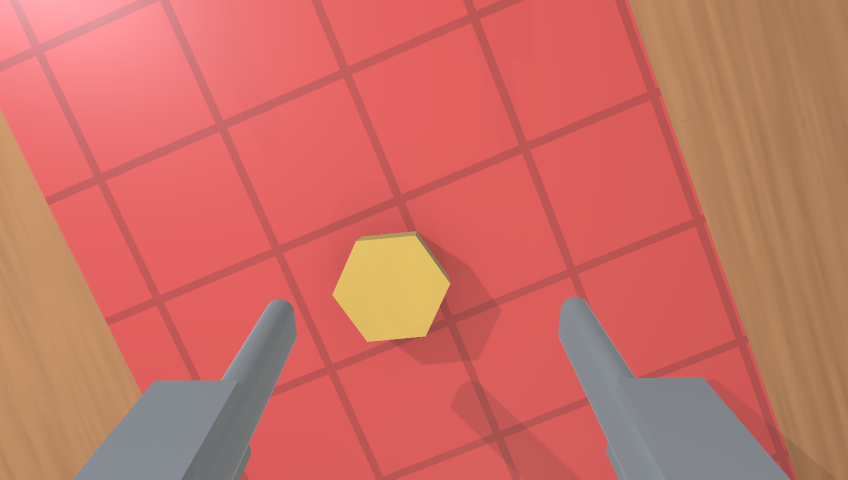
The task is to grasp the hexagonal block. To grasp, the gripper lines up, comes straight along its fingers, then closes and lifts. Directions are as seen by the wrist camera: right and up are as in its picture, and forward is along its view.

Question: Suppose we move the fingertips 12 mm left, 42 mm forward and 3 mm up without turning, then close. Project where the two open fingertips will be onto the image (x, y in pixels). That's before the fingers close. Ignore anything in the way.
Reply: [294, 296] and [498, 294]

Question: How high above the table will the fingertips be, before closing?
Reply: 8 mm

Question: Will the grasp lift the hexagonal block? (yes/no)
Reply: yes

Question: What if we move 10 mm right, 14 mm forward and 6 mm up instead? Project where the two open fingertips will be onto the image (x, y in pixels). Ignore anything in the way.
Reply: [337, 296] and [577, 294]

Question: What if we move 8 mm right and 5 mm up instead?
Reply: [323, 304] and [587, 303]
